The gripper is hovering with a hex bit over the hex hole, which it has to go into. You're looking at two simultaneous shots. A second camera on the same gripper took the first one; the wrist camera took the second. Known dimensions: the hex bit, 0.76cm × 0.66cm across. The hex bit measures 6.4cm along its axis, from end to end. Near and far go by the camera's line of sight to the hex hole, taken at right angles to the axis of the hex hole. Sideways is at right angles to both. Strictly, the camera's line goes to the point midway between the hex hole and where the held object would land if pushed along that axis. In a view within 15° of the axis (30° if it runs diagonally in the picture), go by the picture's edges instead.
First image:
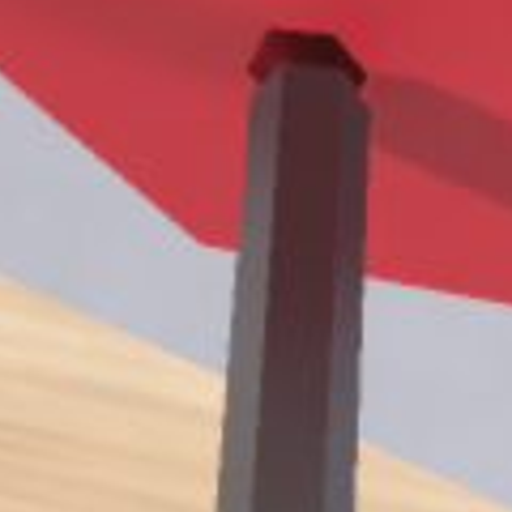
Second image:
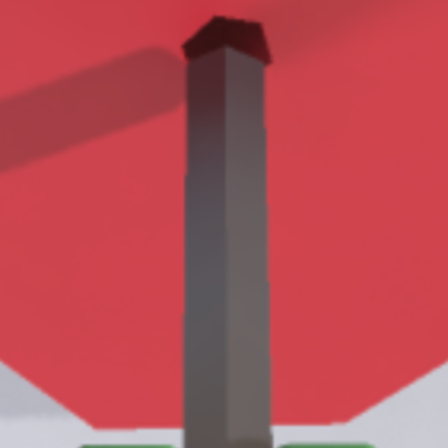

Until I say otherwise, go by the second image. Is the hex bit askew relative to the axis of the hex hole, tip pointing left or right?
right

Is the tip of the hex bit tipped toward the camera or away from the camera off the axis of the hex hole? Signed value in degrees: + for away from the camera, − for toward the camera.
-5.2

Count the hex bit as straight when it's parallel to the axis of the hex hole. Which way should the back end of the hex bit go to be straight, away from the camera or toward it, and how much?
Toward the camera, 5.2 degrees.

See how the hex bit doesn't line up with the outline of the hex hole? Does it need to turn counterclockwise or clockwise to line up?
counterclockwise

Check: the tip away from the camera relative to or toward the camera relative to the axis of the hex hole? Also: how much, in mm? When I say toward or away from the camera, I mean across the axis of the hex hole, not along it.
0 mm
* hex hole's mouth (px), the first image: [310, 76]
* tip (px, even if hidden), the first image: [310, 100]
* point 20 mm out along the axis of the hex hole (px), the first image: [224, 296]
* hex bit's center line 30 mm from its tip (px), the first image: [288, 463]
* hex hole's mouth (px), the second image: [226, 54]
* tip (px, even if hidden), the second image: [225, 75]
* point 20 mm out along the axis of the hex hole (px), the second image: [269, 211]
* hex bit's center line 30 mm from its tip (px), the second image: [227, 363]
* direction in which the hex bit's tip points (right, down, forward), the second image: [-0.03, -0.85, 0.52]
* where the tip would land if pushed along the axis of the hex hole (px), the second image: [221, 59]
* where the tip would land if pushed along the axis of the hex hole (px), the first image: [319, 77]

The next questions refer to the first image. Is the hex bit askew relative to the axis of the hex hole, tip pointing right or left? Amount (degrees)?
left, 11.5°

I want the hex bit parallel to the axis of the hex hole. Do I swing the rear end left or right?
left
